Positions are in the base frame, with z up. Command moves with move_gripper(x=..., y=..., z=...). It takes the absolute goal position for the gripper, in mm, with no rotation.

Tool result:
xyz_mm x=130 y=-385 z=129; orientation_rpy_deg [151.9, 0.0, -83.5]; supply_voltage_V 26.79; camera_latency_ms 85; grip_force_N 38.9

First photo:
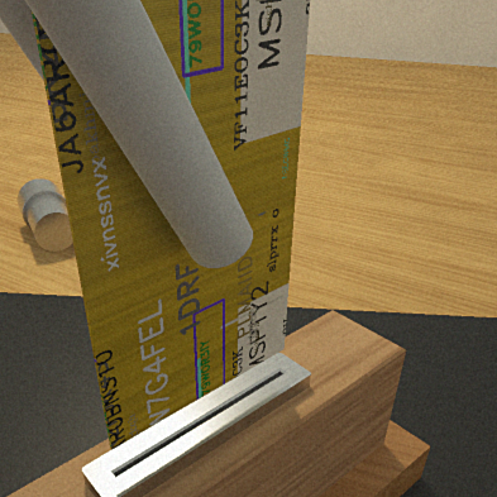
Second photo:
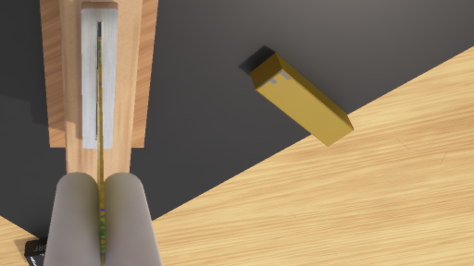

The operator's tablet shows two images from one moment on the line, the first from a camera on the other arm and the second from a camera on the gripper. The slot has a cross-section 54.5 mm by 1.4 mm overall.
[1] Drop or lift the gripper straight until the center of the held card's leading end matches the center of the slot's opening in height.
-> move_gripper(x=130, y=-385, z=121)
